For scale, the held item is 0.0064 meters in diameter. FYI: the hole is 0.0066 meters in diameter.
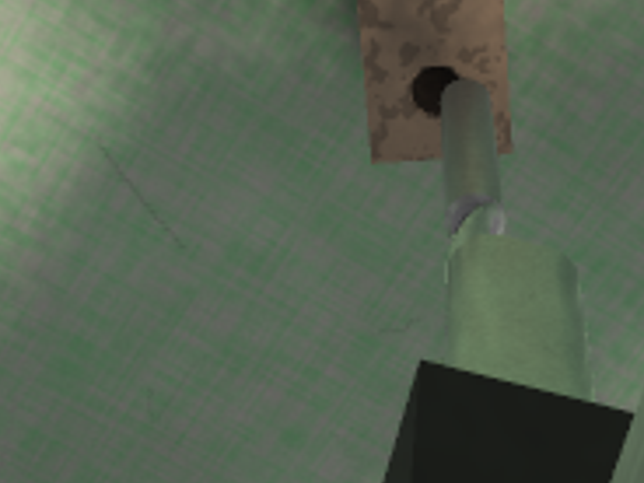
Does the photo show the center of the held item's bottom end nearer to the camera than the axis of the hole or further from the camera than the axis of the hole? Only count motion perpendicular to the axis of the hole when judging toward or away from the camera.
Further
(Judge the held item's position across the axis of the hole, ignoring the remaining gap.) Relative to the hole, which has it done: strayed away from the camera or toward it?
away
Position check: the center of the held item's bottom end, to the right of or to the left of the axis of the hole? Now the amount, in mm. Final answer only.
Right, 3 mm
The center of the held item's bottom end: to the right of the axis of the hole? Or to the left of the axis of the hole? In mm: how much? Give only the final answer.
Right, 3 mm
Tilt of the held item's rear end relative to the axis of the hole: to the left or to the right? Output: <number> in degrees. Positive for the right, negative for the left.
-0.1
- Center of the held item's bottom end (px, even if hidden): (465, 100)
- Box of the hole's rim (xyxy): [411, 67, 463, 116]
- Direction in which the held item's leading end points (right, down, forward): [-0.02, -0.34, 0.94]
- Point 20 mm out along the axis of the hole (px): (439, 152)
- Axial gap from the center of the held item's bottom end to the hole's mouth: 1 mm
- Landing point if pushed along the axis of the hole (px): (465, 97)
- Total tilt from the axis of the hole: 0.1 degrees
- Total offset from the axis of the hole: 4 mm
